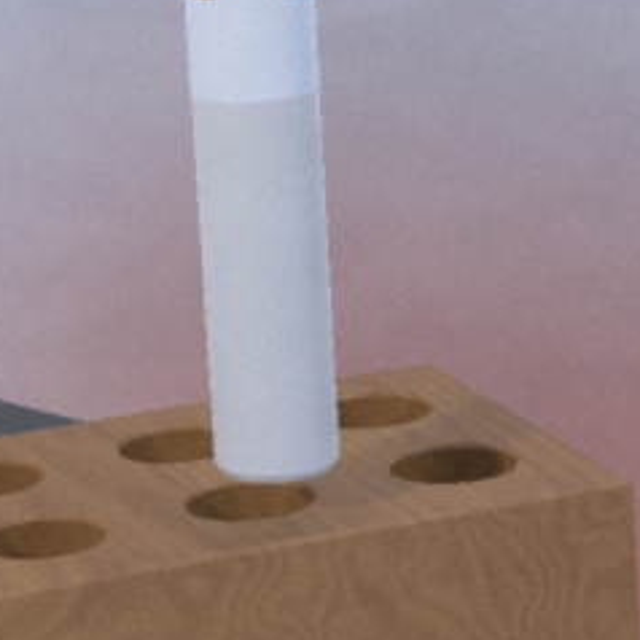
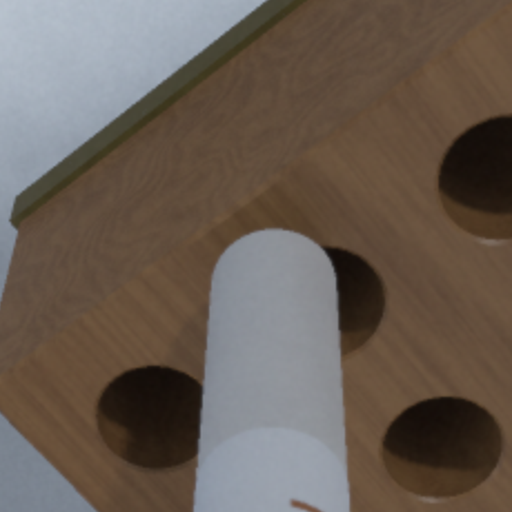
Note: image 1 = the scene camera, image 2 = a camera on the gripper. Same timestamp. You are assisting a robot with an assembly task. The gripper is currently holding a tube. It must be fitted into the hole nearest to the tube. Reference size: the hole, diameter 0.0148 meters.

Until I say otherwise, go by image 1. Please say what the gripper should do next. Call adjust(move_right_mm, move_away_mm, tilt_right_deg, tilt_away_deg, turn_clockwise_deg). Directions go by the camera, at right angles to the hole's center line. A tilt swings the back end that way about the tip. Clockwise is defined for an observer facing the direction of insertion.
adjust(-3.5, 7.8, -1, 0, 0)
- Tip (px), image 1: [277, 465]
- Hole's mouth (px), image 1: [249, 499]
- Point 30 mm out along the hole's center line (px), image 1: [228, 250]
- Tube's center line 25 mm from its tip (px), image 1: [264, 252]
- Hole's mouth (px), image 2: [321, 306]
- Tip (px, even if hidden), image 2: [273, 282]
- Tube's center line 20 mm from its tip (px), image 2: [272, 368]
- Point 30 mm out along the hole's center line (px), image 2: [333, 438]
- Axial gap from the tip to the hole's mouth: 6 mm
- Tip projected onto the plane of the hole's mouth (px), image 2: [272, 258]
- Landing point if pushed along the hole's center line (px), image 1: [281, 518]
